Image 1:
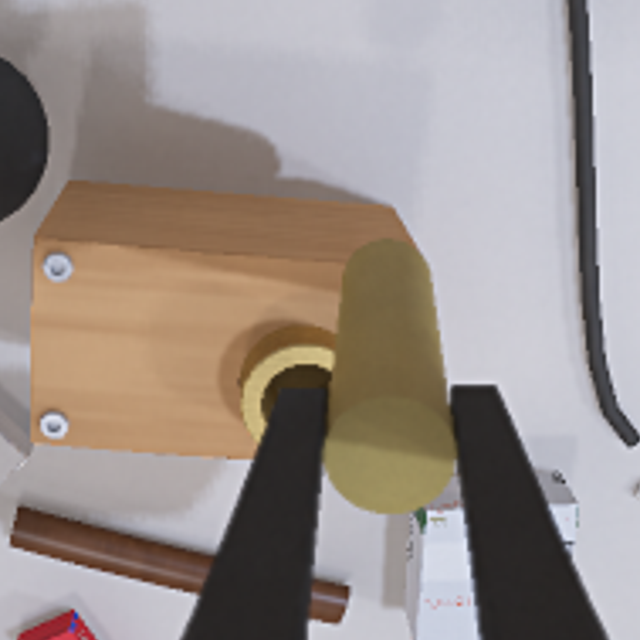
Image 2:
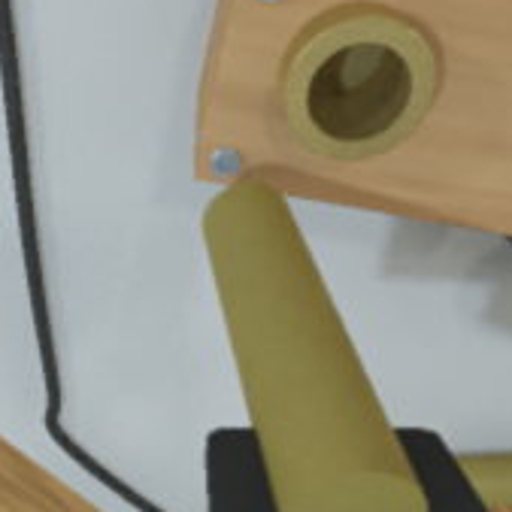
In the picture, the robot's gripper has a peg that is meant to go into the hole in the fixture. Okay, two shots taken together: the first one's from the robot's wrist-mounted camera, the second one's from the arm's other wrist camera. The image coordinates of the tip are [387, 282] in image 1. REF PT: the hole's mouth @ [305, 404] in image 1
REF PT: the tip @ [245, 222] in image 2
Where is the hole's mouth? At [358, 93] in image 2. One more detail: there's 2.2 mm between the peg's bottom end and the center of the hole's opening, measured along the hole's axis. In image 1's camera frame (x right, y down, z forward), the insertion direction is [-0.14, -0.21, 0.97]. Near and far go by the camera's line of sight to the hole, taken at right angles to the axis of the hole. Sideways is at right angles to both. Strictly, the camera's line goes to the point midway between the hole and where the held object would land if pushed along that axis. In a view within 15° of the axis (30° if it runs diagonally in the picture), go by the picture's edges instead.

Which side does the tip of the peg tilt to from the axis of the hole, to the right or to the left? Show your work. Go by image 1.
Tip at [387, 282]
50 mm back along its center line: [388, 384]
If it were straight, that would be at [432, 382]
The difference has a component of 43.0 px to the left
At about 6.67 px/mm, that's 43.0 / 6.67 = 6.4 mm
Its tail end leans asin(6.4 / 50) = 7° that way, so its tip points to the right
=> Right

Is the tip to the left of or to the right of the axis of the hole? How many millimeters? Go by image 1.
Right, 22.1 mm

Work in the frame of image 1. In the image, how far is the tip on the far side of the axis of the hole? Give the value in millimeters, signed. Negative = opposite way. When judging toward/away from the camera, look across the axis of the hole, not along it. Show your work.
Image 1: tip at [387, 282], hole at [305, 404]
Image 2: tip at [245, 222], hole at [358, 93]
Let g be the gap along the axis, d the offset away from image 1's camera, and s the offset to the right in image 1
s ≈ 22.1 mm
In image 1 it looks -20.3 mm out along the axis: 0.41 g + 0.91 d - 0.11 s = -20.3
In image 2 it looks 12.2 mm out along the axis: 0.37 g - 0.88 d - 0.31 s = 12.2
Solving: g = 2.3 mm, d = -20.7 mm
=> -20.7
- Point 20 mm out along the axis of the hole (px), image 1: [312, 448]
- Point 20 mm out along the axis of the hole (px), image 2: [378, 138]
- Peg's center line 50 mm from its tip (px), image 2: [304, 389]
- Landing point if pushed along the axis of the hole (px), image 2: [245, 216]
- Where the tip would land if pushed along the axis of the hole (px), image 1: [385, 278]
